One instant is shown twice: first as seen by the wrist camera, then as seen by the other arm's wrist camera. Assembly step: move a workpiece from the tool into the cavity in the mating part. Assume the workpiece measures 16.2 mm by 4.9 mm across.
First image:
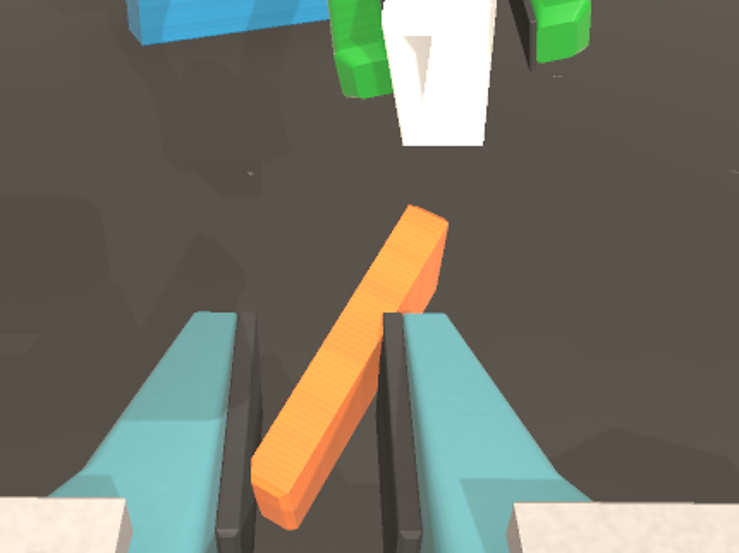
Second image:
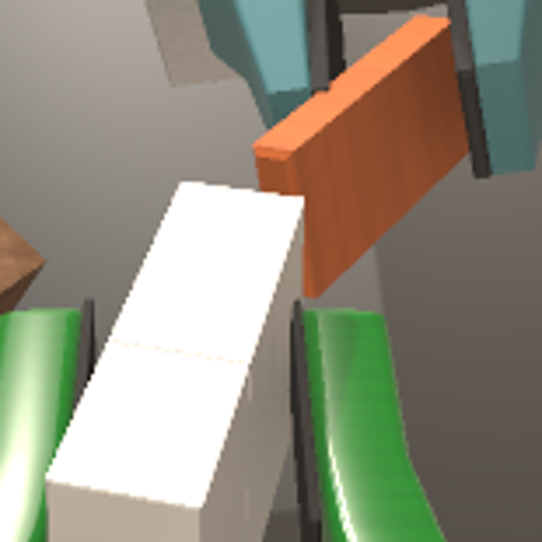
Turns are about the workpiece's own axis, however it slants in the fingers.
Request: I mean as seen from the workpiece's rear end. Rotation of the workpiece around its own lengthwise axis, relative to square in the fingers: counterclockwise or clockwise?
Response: counterclockwise

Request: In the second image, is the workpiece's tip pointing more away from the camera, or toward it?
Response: toward
